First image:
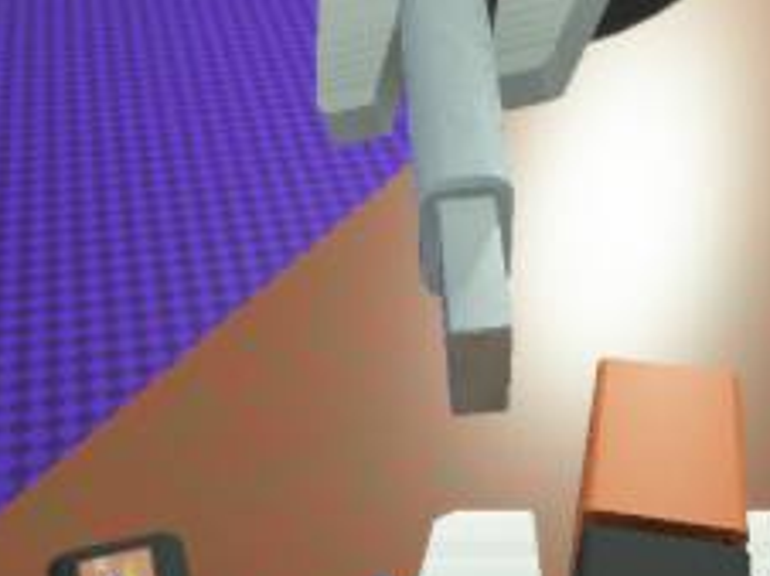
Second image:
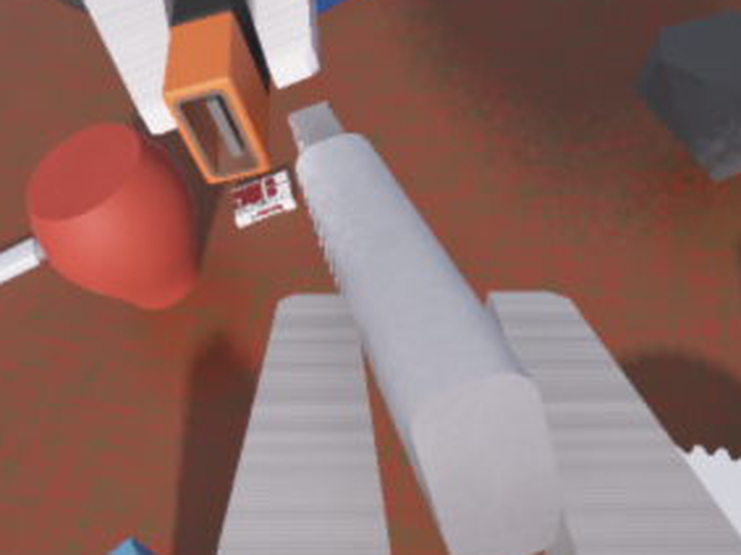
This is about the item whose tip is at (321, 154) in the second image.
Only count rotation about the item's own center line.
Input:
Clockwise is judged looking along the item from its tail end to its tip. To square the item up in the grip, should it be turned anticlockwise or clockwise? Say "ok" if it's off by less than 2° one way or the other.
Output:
Clockwise
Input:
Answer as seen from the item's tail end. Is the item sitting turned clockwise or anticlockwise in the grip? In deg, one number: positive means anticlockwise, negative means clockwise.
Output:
17.6
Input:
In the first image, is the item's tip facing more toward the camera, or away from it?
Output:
Toward
